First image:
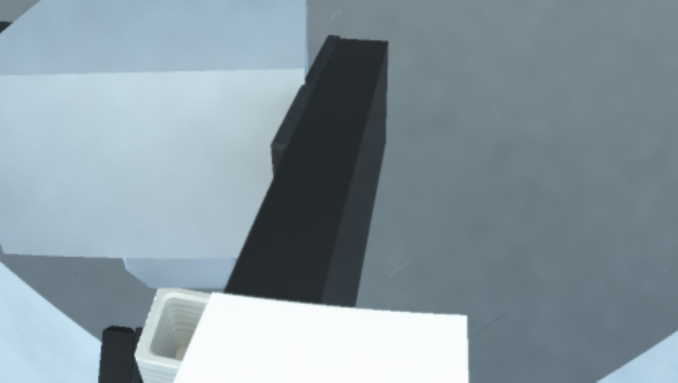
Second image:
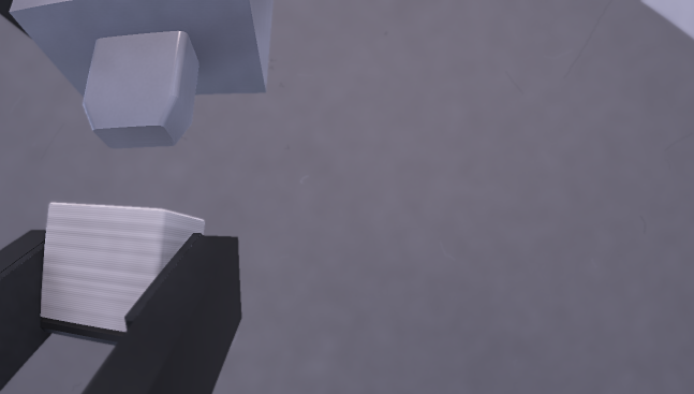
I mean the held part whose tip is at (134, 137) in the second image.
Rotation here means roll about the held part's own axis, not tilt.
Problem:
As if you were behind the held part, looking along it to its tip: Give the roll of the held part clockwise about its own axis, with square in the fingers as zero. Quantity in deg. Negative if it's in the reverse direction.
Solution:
-12

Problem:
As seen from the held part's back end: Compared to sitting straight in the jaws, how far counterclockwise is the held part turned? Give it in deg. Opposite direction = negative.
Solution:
12

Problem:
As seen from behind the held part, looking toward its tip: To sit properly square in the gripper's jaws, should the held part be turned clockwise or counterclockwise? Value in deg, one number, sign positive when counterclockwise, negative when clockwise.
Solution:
-12

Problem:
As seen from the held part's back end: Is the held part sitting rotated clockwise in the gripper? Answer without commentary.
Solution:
no
